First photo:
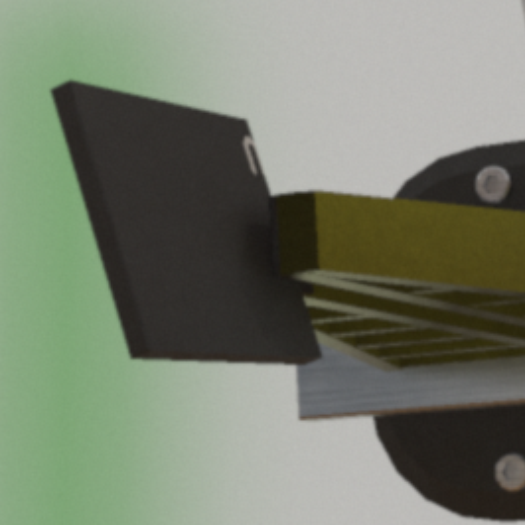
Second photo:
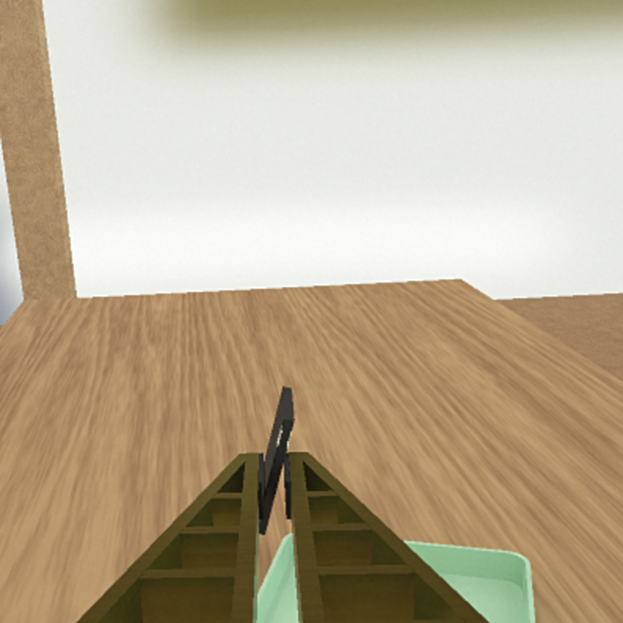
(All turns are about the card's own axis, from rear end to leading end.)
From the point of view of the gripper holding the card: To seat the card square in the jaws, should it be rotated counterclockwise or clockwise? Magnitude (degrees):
counterclockwise, 15°

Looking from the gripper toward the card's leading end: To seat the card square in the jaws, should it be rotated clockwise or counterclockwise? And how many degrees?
counterclockwise, 15°

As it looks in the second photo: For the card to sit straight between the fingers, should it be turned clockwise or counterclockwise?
counterclockwise

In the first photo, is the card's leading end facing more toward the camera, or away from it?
toward
